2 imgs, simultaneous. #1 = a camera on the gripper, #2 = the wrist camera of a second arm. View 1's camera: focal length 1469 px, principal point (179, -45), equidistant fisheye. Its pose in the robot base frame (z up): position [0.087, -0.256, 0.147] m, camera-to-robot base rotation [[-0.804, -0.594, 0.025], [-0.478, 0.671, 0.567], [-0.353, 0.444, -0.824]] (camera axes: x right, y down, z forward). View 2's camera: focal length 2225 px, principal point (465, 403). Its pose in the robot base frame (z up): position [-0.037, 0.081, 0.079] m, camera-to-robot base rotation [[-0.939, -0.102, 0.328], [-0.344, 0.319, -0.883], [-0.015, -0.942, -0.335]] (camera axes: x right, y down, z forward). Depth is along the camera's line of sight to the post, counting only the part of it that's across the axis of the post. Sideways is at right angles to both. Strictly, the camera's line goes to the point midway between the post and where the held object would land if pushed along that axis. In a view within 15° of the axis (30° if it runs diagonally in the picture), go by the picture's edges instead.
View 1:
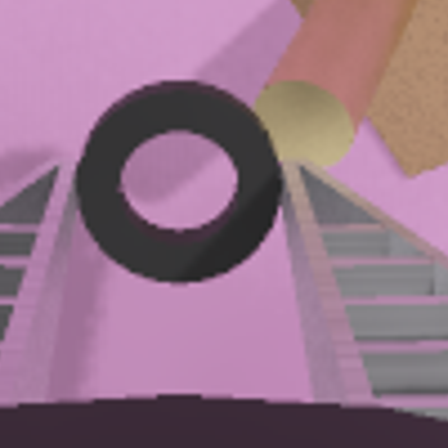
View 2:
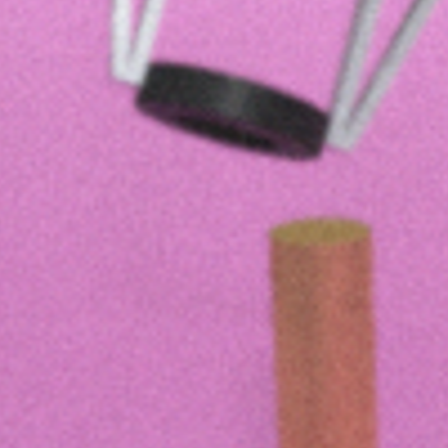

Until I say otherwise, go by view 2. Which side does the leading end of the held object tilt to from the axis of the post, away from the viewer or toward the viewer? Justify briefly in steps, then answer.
If it were straight, the held object would be seen about 78° from end-on
It's seen about 99° from end-on
Its rear end leans 99 - 78 = 21° away from the viewer, so its leading end points toward the viewer
Answer: Toward

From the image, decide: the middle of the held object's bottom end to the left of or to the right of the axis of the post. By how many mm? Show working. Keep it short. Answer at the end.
Leading end at (226, 133), post at (320, 230)
Gap along the axis ≈ 12.6 mm
Pushed straight on, it lands at (232, 238)
Its miss has a component of 88.4 px to the left
Scale that way ≈ 8.49 px/mm
Offset = 88.4 / 8.49 = 10.4 mm
Answer: Left, 10.4 mm

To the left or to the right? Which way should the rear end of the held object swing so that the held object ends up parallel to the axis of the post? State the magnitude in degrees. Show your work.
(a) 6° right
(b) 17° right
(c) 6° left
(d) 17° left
Leading end at (226, 133)
10 mm back along its center line: (249, 50)
If it were straight, that would be at (222, 46)
The difference has a component of 26.4 px to the right
At about 8.73 px/mm, that's 26.4 / 8.73 = 3.0 mm
Its rear end leans asin(3.0 / 10) = 17° that way, so its leading end points to the left
Answer: d

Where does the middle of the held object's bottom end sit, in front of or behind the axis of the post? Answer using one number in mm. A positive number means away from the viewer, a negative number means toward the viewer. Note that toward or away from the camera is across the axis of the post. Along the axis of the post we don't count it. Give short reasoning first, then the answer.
View 2: leading end at (226, 133), post at (320, 230)
View 1: leading end at (179, 175), post at (301, 125)
Let g be the gap along the axis, d the offset away from view 2's camera, and s the offset to the right in view 2
s ≈ -10.4 mm
In view 2 it looks 11.6 mm out along the axis: 0.97 g + 0.26 d + 0.01 s = 11.6
In view 1 it looks 11.4 mm out along the axis: 0.61 g - 0.77 d - 0.2 s = 11.4
Solving: g = 12.6 mm, d = -2.1 mm
Answer: -2.1

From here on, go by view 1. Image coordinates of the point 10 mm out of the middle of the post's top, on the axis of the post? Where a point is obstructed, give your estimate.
(276, 173)

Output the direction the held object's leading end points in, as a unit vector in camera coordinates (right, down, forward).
[0.00, -0.16, 0.99]

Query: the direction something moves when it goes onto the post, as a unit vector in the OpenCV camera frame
[0.35, -0.44, 0.82]

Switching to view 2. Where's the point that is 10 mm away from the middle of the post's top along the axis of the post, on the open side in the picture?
(317, 148)

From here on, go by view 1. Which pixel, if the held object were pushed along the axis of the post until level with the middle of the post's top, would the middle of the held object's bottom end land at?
(216, 116)
